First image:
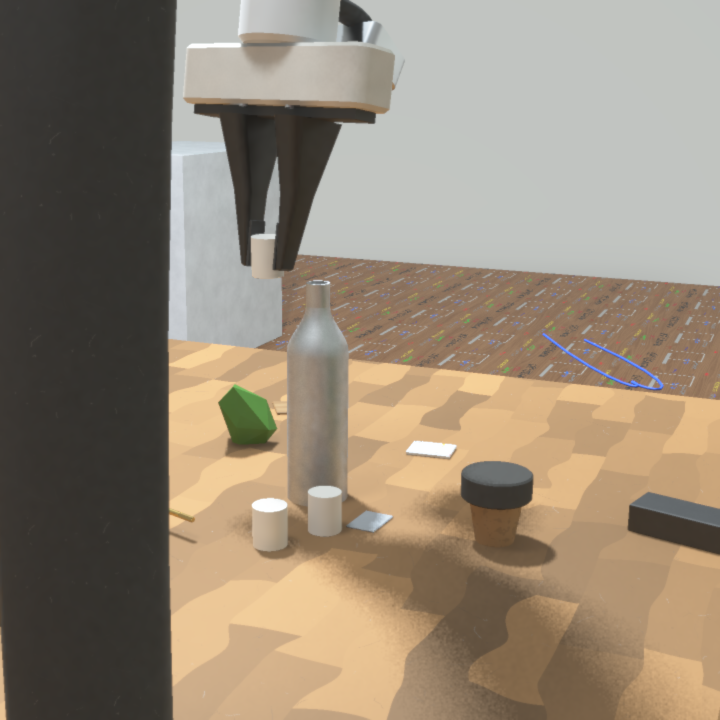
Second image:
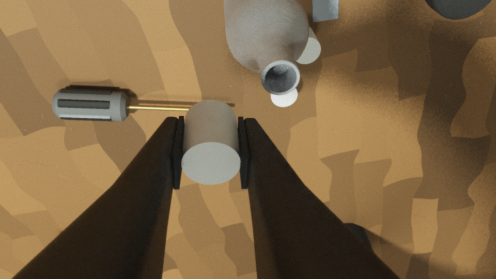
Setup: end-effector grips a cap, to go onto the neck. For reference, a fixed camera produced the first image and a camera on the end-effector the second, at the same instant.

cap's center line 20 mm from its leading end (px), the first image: (267, 241)
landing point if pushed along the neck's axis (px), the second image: (210, 115)
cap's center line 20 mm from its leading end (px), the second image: (211, 158)
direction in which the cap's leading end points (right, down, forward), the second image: [-0.08, -0.64, 0.76]
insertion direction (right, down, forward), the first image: [-0.01, 0.97, 0.24]
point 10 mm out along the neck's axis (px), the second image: (285, 93)
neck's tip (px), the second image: (280, 78)
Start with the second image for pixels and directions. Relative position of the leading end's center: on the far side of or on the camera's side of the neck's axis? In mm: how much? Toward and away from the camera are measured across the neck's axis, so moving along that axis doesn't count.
far side, 11.6 mm
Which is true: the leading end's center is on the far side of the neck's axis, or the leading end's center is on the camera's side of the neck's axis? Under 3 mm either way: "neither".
far side
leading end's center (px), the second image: (210, 120)
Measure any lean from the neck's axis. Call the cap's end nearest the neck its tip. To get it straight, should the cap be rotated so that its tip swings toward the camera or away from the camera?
Away from the camera
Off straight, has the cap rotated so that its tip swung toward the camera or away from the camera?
Toward the camera
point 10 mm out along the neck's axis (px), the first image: (318, 265)
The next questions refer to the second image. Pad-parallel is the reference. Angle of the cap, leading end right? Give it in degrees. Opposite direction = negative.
-1
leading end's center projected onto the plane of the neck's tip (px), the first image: (268, 281)
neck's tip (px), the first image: (318, 282)
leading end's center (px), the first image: (268, 275)
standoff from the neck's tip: 3.2 mm
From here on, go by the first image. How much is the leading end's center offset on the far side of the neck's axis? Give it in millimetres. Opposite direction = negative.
3.7
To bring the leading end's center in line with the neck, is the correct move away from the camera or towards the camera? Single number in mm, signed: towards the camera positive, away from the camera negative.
3.7
